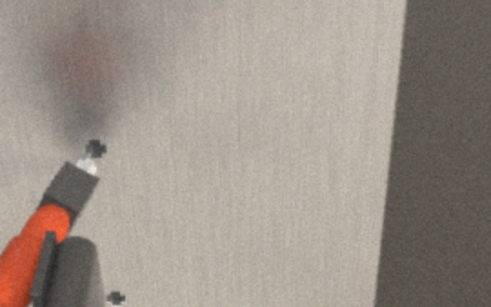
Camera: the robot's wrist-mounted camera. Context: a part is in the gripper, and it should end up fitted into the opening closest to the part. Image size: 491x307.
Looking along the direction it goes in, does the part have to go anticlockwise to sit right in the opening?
Yes

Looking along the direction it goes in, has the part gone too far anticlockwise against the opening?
No

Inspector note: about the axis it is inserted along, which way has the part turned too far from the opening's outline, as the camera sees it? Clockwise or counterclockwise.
clockwise

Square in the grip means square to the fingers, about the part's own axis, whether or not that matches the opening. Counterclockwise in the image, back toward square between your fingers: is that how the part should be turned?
Yes

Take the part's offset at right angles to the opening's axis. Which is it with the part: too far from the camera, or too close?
Too far from the camera, 4 mm.

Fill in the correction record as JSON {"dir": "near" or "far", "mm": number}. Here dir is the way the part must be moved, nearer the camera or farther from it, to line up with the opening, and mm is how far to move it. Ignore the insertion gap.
{"dir": "near", "mm": 4}

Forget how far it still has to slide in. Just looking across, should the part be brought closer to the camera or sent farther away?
closer

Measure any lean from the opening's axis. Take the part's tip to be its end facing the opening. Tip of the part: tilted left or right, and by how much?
Right by 11°

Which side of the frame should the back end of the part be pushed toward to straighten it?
Right

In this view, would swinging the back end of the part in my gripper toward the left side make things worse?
Yes

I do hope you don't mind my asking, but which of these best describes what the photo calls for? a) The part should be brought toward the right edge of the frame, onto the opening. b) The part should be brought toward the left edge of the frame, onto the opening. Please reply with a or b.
a

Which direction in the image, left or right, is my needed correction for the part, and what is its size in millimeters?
Right, 1 mm

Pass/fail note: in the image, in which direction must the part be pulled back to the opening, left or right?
Right

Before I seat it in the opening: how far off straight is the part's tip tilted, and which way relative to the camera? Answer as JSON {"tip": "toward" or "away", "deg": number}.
{"tip": "away", "deg": 5}

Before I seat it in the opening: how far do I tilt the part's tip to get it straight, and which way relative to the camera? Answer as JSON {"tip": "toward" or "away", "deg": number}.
{"tip": "toward", "deg": 5}

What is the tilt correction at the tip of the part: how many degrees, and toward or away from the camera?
5° toward the camera
